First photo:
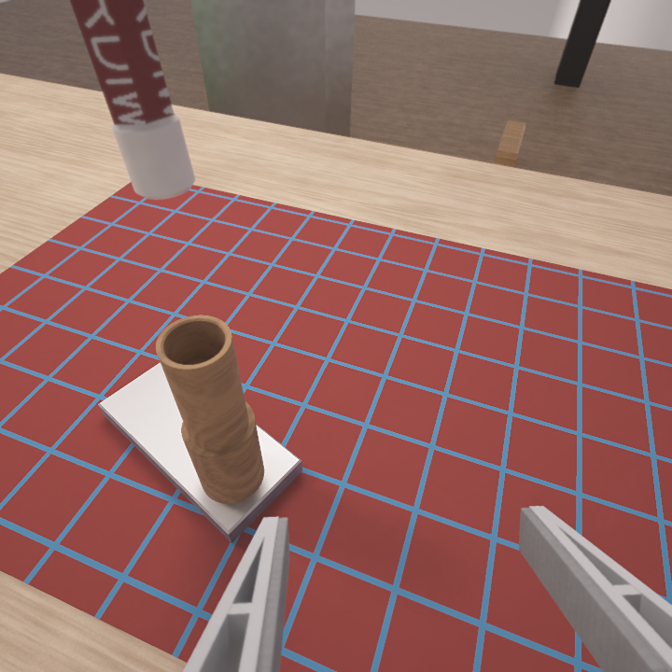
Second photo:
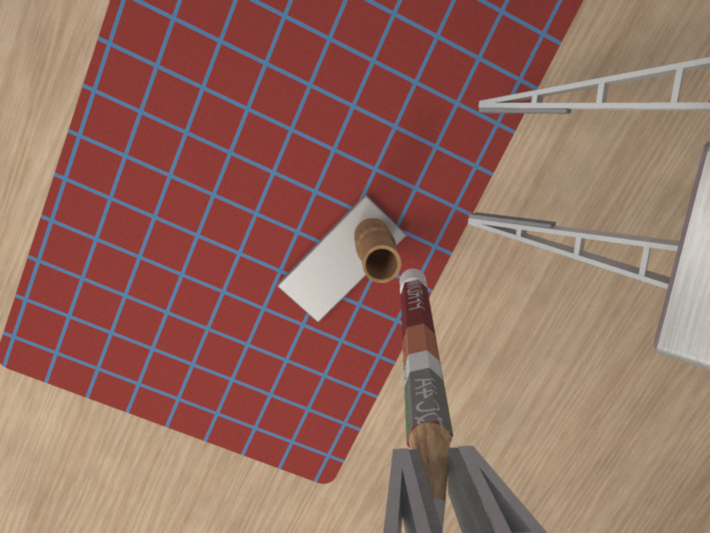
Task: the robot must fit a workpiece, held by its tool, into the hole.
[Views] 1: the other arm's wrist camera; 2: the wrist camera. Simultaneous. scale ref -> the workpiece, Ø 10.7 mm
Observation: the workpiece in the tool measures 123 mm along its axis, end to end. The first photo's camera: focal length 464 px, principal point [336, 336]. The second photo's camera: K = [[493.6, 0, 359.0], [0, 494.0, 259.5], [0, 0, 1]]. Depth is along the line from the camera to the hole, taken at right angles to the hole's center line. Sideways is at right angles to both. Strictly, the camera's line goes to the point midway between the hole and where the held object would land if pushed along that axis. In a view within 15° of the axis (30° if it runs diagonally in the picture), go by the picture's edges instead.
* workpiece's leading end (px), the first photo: [166, 189]
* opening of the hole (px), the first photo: [194, 340]
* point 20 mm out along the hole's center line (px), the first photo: [177, 282]
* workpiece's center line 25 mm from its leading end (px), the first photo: [114, 22]
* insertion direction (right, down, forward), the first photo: [-0.02, 0.69, 0.72]
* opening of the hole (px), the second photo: [381, 264]
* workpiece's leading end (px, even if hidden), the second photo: [412, 280]
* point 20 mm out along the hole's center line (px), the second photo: [385, 275]
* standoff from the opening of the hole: 4.81 cm
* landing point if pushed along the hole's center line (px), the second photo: [398, 253]
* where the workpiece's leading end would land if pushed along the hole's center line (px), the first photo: [212, 364]
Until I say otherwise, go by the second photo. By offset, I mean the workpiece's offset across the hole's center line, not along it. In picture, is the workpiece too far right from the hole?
Yes
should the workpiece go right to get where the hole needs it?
no
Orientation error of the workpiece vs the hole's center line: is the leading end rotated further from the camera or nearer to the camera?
nearer
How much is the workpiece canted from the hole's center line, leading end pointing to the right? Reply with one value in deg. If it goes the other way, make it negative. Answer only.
+7
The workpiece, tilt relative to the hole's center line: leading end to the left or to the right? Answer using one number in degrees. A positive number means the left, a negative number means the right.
-7
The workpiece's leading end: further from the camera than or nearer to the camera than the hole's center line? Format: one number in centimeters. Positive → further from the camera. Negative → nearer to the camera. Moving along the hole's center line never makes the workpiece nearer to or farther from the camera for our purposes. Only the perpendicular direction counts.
-0.20
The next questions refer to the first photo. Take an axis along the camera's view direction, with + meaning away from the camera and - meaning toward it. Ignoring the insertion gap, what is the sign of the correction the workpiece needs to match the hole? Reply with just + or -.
+
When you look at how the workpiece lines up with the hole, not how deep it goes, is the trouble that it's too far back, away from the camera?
No
